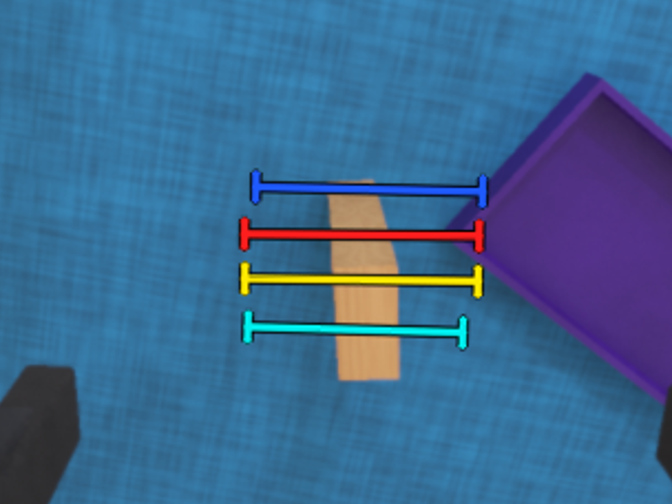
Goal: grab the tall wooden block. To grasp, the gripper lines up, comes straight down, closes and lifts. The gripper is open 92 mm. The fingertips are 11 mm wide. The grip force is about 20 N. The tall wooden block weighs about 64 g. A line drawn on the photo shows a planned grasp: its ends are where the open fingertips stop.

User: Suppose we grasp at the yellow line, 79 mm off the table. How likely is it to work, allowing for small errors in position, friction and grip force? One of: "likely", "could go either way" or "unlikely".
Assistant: likely
